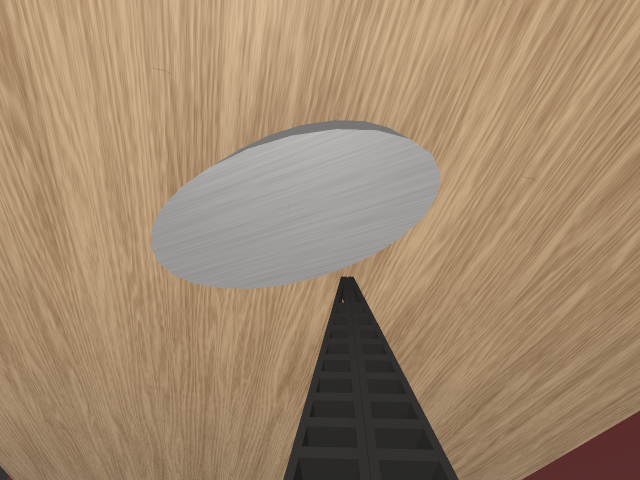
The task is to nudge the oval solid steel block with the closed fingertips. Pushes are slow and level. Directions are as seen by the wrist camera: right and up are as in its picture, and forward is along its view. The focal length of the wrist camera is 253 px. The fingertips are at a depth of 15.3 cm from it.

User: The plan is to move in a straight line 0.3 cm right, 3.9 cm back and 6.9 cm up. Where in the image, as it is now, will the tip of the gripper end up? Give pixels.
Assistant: (362, 143)

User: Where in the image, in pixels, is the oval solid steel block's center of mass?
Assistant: (289, 206)

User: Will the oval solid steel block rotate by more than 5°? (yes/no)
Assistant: yes

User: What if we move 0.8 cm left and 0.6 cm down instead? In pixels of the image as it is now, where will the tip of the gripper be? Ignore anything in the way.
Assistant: (334, 291)

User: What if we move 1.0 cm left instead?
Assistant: (329, 282)

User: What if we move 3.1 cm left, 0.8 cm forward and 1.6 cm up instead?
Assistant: (296, 254)

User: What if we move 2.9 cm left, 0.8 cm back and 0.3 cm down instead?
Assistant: (298, 290)

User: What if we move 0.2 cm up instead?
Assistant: (347, 279)
